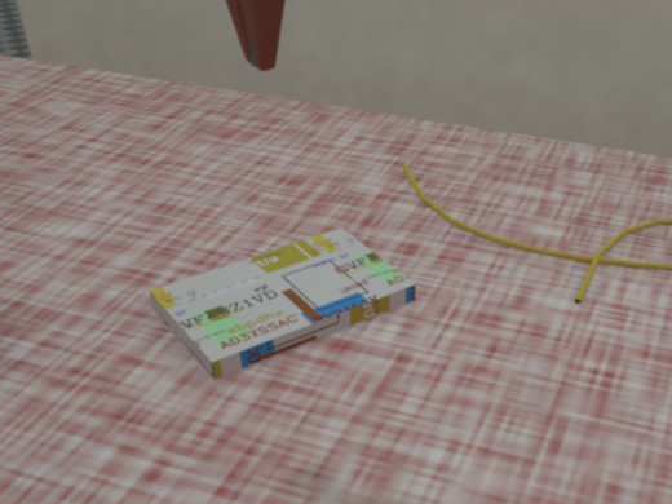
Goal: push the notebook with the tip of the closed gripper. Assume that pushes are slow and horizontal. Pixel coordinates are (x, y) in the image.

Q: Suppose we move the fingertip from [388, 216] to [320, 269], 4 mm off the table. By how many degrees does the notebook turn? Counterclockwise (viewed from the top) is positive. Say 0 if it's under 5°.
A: 0
